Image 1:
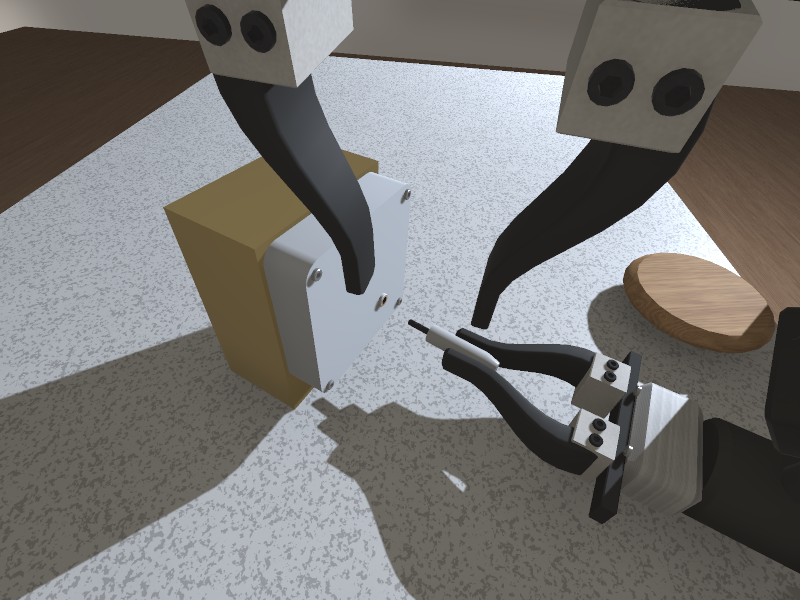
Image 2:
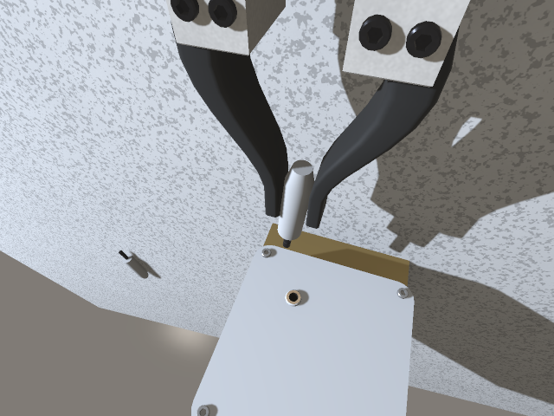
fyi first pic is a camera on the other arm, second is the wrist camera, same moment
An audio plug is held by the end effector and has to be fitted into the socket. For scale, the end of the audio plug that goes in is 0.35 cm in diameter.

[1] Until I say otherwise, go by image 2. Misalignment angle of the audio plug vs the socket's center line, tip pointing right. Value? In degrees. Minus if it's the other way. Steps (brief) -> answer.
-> Tip at (286,245)
50 mm back along its center line: (300,174)
If it were straight, that would be at (289,170)
The difference has a component of 11.5 px right
At about 2.99 px/mm, that's 11.5 / 2.99 = 3.8 mm
Its back end leans asin(3.8 / 50) = 4° that way, so its tip points left
Answer: -4
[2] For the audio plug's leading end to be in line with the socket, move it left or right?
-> right
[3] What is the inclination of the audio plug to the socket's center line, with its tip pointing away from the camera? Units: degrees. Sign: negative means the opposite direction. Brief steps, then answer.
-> If it were straight, the audio plug would be seen about 30° from end-on
It's seen about 28° from end-on
Its back end leans 30 - 28 = 2° closer to the camera, so its tip points farther from the camera
Answer: 2
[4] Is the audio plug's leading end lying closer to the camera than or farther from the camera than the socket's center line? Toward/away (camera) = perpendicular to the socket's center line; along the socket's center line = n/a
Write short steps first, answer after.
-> Image 2: tip at (286,245), socket at (293,297)
Image 1: tip at (409,321), socket at (384,300)
Let g be the gap along the axis, d the offset away from image 2's camera, and s the offset to the right in image 2
s ≈ -4.9 mm
In image 2 it looks 22.6 mm out along the axis: 0.36 g + 0.93 d + 0.04 s = 22.6
In image 1 it looks 17.5 mm out along the axis: 0.94 g + 0.31 d - 0.16 s = 17.5
Solving: g = 11.1 mm, d = 20.2 mm
Answer: farther
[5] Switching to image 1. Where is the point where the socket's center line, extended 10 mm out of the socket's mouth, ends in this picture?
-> (400,308)
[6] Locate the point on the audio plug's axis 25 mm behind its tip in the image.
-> (447,342)
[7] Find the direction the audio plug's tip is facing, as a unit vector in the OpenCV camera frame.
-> [-0.82, -0.42, 0.39]
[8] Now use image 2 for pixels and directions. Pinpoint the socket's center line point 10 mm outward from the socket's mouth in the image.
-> (294,288)
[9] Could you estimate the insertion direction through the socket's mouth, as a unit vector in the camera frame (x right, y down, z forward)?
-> [0.00, 0.59, 0.80]
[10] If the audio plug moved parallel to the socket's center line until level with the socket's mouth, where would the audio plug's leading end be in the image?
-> (285,256)
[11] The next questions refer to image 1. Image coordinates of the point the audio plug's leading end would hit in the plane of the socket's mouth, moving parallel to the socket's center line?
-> (392,313)
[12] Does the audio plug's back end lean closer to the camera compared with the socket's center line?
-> yes
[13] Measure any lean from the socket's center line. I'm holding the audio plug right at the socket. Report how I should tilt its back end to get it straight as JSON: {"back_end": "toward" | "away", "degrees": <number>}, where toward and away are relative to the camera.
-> {"back_end": "away", "degrees": 3}
